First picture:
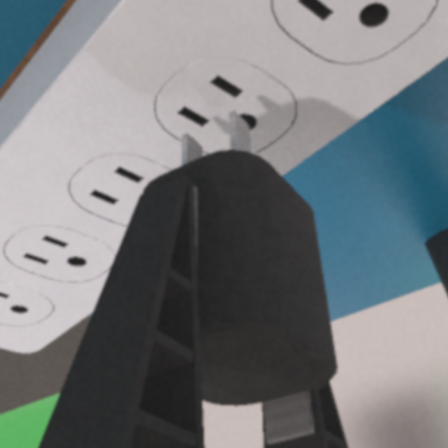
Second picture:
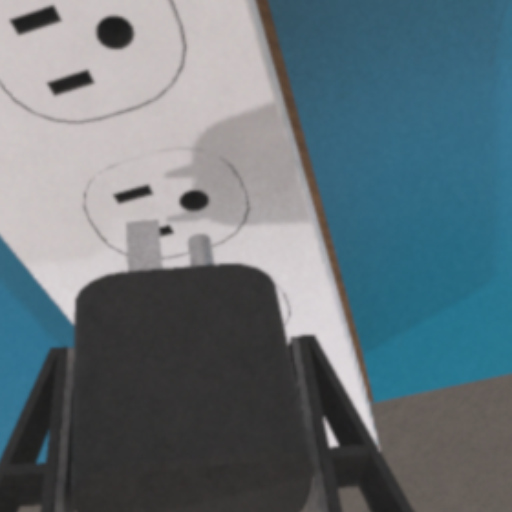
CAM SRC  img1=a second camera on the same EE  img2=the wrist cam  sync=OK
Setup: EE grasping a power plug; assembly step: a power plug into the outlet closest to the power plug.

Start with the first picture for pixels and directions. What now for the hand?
Roll the power plug 17° anticlockwise, as seen from its back end. Then push it straight in.
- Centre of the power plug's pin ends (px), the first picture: x=227, y=141
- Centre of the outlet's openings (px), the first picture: x=226, y=111
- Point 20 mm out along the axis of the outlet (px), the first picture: x=227, y=175
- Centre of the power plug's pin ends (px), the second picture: x=170, y=242
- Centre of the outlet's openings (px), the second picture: x=167, y=208
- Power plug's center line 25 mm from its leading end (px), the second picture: x=180, y=345
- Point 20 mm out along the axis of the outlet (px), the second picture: x=171, y=282
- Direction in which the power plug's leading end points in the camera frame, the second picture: [-0.11, -0.76, 0.64]
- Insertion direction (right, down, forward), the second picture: [-0.07, -0.77, 0.63]
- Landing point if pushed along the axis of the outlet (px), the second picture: x=168, y=208
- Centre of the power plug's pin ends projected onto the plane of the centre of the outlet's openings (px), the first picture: x=227, y=112
